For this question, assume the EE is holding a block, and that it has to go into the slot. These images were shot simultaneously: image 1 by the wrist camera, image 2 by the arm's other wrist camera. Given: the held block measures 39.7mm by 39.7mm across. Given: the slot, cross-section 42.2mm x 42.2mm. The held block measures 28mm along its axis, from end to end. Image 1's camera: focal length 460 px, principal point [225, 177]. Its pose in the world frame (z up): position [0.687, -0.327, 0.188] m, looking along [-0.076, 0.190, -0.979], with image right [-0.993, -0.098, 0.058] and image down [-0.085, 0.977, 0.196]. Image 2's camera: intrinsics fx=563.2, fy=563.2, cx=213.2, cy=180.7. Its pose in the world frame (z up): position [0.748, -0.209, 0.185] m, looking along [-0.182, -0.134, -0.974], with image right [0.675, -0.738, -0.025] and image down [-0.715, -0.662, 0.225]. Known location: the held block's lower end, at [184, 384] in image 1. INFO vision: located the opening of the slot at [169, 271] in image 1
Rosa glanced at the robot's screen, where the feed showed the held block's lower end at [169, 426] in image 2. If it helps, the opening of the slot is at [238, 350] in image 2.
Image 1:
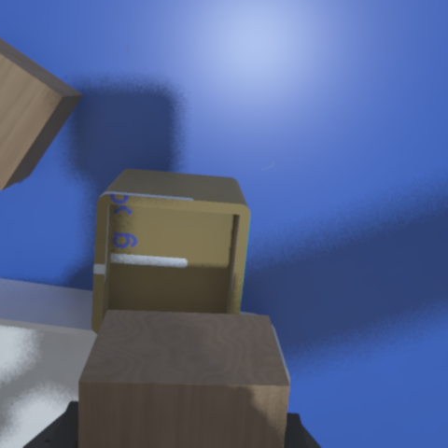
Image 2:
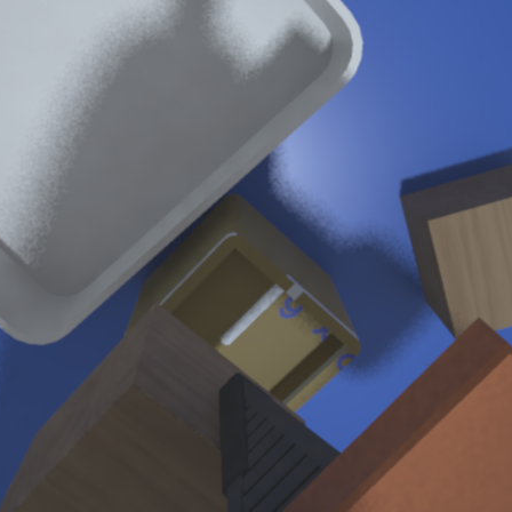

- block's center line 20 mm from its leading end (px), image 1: [182, 443]
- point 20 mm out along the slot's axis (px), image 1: [165, 298]
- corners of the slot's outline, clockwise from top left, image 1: [108, 204], [240, 214], [227, 333], [101, 326]
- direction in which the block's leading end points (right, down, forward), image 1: [-0.06, -0.20, 0.98]
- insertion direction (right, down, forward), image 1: [-0.06, -0.20, 0.98]
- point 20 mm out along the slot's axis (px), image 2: [240, 393]
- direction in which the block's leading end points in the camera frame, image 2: [0.02, -0.23, 0.97]
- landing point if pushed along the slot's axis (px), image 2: [183, 336]
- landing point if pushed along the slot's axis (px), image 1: [188, 312]

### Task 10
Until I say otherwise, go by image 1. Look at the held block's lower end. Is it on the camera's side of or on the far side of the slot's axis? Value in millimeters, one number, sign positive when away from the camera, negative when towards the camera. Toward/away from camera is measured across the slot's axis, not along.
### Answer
14

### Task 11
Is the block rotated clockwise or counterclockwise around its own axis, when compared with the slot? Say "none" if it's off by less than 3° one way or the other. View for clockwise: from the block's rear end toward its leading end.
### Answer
none

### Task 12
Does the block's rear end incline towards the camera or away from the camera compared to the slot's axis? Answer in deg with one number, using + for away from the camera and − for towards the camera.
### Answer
0.0

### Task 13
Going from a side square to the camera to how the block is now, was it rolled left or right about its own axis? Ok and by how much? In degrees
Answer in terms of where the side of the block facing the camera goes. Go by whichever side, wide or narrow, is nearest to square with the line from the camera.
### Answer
right, 0.6°
